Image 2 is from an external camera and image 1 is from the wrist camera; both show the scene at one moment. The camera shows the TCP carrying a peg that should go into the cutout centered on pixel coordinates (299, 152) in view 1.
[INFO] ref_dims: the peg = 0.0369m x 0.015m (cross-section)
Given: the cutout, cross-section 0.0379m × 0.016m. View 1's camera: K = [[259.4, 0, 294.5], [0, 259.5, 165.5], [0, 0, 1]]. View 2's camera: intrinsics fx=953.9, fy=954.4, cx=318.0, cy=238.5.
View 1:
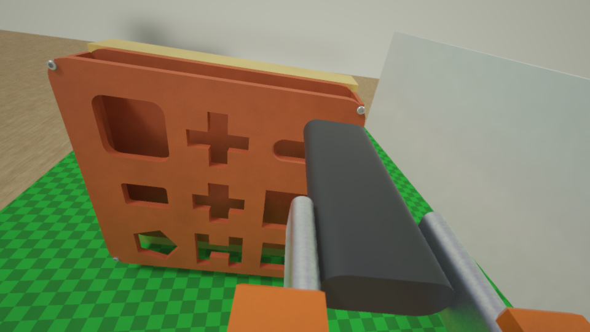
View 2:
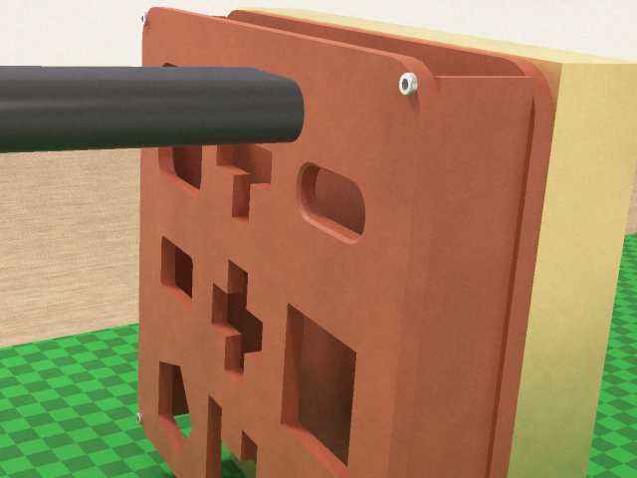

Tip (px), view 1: x=334, y=134
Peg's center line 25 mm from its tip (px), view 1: x=341, y=155
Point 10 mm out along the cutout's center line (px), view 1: x=299, y=159
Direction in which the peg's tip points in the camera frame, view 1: [0.00, -0.53, 0.85]
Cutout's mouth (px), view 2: x=328, y=201
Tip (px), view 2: x=269, y=103
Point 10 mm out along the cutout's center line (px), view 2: x=297, y=204
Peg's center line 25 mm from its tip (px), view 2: x=172, y=104
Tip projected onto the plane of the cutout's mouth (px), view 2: x=366, y=102
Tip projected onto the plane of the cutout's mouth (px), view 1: x=329, y=116
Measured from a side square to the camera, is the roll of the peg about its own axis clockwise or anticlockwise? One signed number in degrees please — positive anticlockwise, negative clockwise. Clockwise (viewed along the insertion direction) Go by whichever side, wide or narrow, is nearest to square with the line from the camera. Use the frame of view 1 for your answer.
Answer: -28
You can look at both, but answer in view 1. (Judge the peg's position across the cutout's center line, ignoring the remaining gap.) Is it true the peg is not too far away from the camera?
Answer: Yes
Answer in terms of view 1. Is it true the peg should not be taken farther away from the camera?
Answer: No
